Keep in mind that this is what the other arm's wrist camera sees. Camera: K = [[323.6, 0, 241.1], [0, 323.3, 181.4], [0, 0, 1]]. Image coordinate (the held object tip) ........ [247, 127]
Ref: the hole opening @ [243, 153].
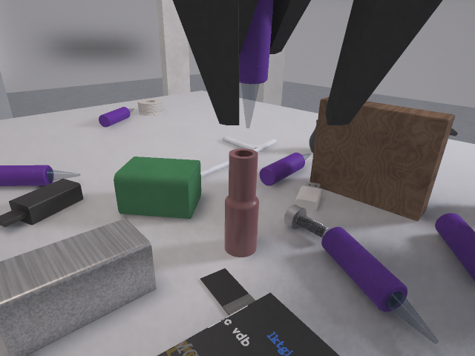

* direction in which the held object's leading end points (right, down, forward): [-0.04, 0.87, 0.50]
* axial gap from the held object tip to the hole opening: 13.6 mm
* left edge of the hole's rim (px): [234, 153]
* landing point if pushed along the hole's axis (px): [246, 152]
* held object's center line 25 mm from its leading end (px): [250, 79]
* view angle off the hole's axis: 70 deg
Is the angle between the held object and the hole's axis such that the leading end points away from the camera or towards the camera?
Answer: away
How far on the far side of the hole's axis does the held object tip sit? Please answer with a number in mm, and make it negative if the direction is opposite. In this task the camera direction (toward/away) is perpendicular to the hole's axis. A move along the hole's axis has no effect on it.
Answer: 2.3
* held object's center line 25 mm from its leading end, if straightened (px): [249, 78]
